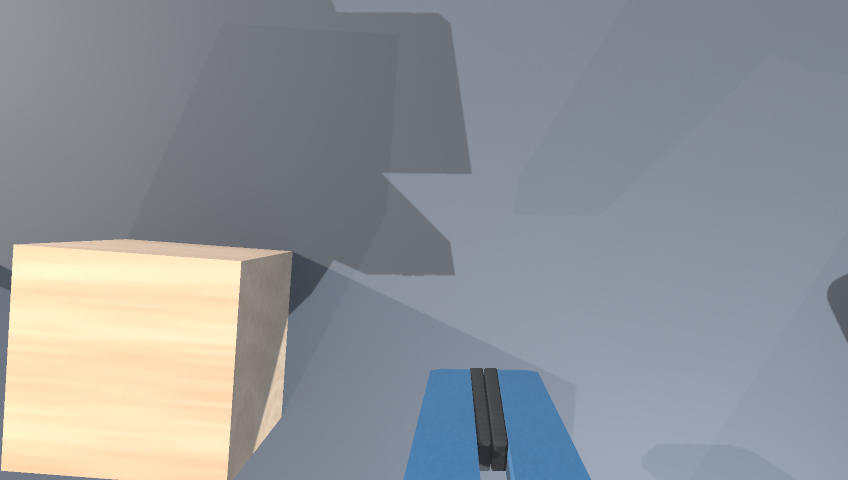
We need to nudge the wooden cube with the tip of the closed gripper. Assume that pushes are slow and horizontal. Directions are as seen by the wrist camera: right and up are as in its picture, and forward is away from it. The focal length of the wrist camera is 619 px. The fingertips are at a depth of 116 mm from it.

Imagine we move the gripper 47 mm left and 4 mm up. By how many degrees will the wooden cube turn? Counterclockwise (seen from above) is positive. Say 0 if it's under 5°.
0

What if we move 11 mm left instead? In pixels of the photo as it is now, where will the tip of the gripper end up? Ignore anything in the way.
(421, 379)

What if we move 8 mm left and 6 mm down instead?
(440, 412)

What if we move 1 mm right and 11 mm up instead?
(487, 323)

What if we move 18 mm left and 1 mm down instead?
(386, 387)
